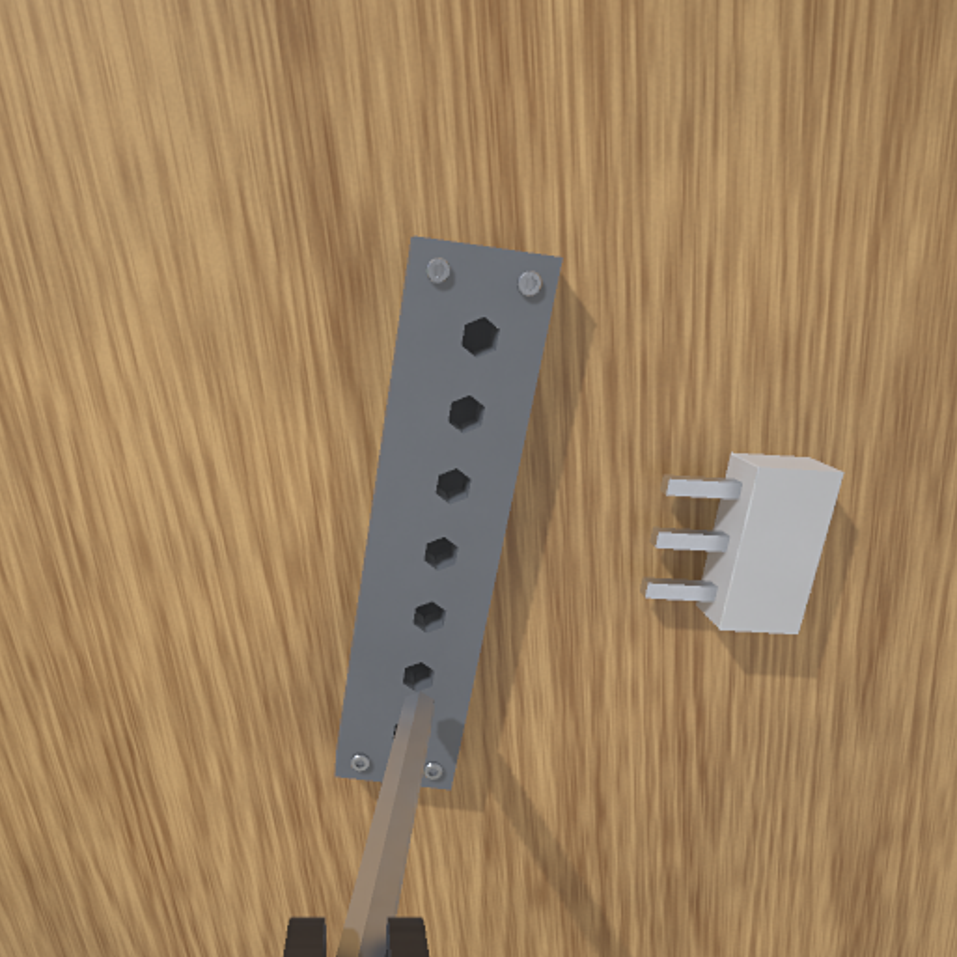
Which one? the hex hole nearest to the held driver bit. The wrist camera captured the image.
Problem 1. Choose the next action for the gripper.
Tilt the held driver bit's back end 10° right and 4° farther from the camera, pivoting on its tip. Turn it 8° clockwise, as seen from its back end. Move the held driver bit 1 mm right and 2 mm closer to the camera. Then guide it straight in.
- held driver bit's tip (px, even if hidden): (419, 704)
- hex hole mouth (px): (418, 677)
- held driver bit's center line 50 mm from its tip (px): (386, 854)
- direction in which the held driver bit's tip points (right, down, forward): [0.19, -0.29, 0.94]
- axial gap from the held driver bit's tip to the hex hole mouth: 8 mm
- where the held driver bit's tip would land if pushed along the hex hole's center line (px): (417, 685)
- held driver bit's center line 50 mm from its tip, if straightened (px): (441, 870)
